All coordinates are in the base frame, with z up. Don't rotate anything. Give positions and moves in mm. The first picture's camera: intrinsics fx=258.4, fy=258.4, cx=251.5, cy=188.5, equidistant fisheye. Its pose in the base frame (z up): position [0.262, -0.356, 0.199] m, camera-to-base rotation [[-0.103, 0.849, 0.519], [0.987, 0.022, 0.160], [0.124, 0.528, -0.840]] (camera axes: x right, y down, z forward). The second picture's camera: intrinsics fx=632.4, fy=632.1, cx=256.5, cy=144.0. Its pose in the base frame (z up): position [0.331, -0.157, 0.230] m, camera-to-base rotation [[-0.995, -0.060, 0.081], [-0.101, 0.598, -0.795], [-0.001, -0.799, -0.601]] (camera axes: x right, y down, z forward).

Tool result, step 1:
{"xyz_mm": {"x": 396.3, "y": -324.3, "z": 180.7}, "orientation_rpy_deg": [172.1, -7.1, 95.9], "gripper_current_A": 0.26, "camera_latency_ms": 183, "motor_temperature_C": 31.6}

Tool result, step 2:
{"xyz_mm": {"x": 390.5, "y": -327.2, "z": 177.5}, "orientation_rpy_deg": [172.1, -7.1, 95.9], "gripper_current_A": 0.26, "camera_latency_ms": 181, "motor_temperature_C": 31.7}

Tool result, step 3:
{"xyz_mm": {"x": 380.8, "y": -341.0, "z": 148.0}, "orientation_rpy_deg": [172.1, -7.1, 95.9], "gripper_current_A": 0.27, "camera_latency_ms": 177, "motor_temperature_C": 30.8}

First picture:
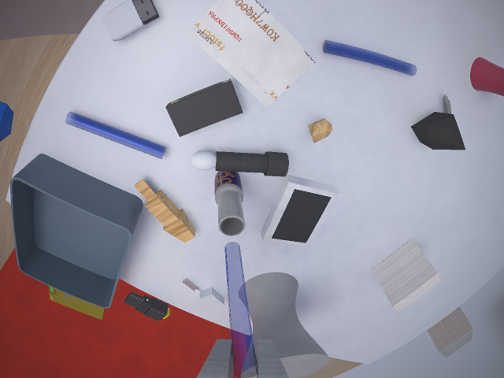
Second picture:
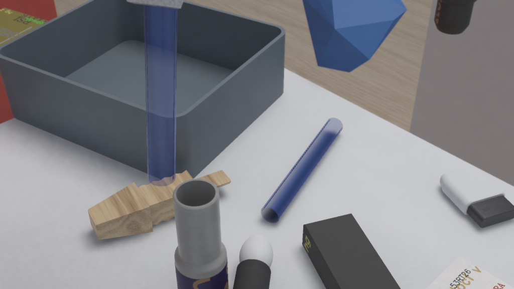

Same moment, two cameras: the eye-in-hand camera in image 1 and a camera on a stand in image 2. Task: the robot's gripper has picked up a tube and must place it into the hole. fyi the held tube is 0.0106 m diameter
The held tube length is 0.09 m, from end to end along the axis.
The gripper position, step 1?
{"x": 396.3, "y": -324.3, "z": 180.7}
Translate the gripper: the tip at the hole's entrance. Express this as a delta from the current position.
{"x": -12.9, "y": -0.5, "z": -7.3}
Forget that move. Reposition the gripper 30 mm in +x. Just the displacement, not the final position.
{"x": 30.0, "y": 0.0, "z": 0.0}
